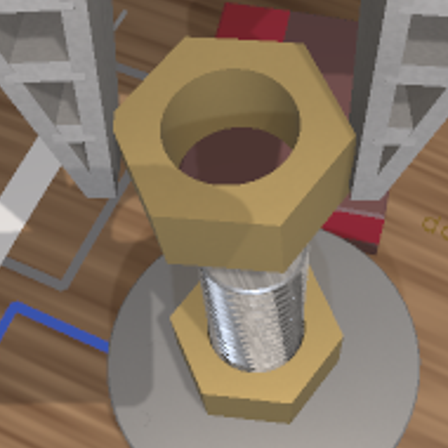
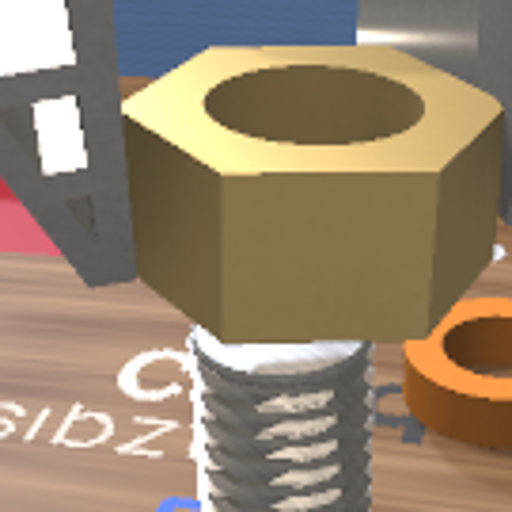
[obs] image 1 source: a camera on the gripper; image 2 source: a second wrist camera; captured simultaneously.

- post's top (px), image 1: [251, 241]
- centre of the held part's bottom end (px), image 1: [238, 180]
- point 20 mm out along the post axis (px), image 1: [247, 168]
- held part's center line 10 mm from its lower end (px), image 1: [232, 140]
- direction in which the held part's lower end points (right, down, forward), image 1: [0.05, 0.22, 0.97]
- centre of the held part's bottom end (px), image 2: [309, 263]
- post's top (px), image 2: [281, 329]
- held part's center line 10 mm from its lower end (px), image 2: [313, 146]
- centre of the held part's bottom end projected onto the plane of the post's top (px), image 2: [310, 355]
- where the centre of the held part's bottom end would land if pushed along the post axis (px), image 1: [240, 210]

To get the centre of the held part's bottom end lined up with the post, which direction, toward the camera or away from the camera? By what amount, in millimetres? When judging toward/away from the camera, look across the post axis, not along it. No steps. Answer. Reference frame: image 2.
4.4 mm away

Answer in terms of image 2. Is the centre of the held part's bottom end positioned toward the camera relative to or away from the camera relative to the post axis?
toward

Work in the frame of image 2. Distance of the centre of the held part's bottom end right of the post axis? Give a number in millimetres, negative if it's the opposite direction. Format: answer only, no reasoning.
2.4

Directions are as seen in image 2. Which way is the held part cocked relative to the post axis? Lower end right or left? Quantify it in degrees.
2° left

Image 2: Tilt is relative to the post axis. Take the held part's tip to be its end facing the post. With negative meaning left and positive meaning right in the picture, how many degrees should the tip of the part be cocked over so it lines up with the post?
2°

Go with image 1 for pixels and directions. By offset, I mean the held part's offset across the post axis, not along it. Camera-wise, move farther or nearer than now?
Nearer

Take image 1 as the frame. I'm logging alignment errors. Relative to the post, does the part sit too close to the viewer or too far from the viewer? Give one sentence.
It sits too far from the viewer.
